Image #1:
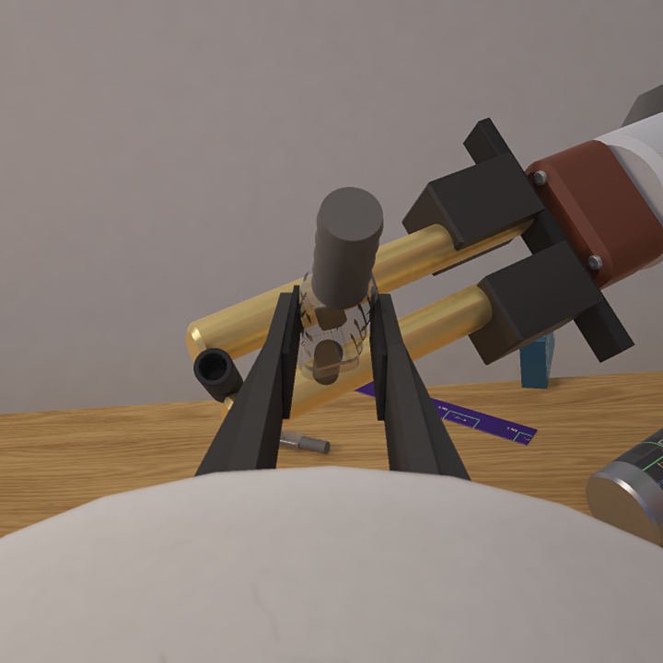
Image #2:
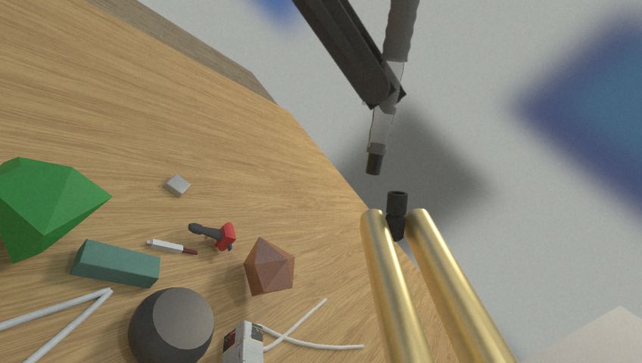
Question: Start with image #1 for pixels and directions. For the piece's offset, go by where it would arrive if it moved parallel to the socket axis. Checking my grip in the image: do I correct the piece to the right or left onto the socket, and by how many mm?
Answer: Left, 29.3 mm
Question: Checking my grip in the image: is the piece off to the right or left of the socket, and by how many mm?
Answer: Right, 29.3 mm
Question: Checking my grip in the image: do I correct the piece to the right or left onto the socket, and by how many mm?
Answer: Left, 29.3 mm
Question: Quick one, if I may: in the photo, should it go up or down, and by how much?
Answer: Up, 4.8 mm
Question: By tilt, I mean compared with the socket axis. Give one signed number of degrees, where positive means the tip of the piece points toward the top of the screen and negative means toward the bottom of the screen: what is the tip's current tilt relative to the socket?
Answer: -7
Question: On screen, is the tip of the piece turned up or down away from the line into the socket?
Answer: down
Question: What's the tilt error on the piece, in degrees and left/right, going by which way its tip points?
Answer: 4° left
